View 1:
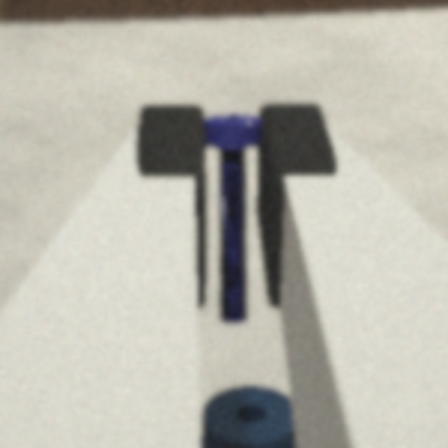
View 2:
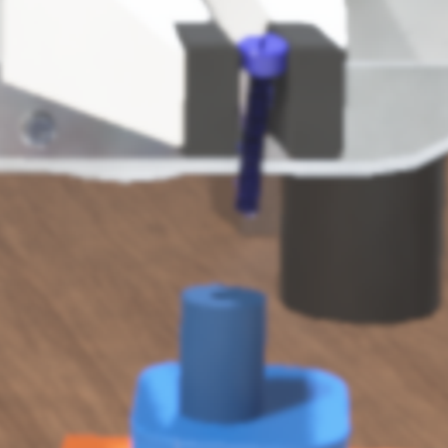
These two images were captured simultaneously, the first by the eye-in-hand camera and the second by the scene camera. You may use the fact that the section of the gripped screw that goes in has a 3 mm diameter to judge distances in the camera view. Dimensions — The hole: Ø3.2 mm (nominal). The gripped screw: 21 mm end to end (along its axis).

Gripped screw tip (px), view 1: [233, 319]
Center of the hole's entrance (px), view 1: [250, 413]
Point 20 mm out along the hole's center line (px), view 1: [256, 249]
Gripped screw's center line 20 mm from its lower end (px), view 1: [232, 125]
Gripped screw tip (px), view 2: [246, 209]
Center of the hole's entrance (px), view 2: [224, 296]
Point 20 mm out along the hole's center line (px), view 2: [230, 124]
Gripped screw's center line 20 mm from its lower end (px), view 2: [262, 49]
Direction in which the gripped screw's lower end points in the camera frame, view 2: [-0.06, 0.94, 0.34]
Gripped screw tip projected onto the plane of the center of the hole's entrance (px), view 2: [243, 300]
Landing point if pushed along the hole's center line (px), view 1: [231, 402]
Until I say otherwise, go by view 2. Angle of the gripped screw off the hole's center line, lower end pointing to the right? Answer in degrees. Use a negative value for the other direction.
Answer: -3
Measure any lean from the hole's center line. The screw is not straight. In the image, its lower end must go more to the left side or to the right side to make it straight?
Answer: right
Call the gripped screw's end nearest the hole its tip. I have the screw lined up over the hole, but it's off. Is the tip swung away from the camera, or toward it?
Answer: Away from the camera.
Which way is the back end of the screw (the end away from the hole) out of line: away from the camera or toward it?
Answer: Toward it
